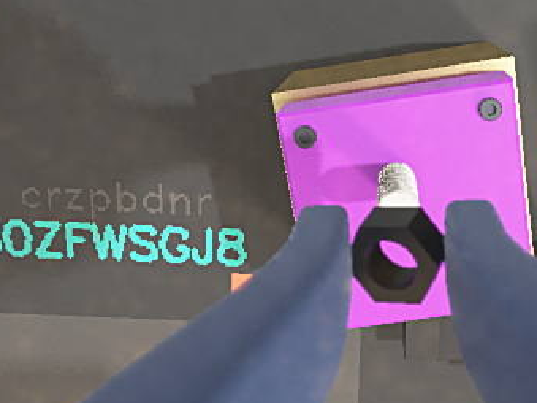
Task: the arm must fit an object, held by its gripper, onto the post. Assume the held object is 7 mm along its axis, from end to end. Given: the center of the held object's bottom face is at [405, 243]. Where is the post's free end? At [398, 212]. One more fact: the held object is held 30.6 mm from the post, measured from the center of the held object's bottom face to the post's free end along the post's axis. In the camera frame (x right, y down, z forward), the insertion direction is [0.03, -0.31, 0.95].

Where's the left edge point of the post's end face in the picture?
[377, 212]
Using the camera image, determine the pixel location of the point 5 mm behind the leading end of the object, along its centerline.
[394, 260]
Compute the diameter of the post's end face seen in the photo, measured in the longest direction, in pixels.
42 px
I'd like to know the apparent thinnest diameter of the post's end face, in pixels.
40 px
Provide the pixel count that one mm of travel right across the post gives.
5.4
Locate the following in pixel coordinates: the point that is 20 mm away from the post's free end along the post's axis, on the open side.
[399, 243]
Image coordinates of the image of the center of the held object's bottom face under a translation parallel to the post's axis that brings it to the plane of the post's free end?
[402, 195]
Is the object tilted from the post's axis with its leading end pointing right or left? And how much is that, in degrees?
right, 20°
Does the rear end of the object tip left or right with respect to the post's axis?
left
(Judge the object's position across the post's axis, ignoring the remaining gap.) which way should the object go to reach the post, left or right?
left
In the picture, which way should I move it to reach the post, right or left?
left
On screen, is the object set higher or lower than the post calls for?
higher
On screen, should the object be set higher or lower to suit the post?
lower
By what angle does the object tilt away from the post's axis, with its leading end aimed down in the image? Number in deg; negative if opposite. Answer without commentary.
-14
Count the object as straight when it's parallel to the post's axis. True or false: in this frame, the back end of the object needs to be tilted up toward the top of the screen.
True
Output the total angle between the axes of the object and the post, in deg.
25°
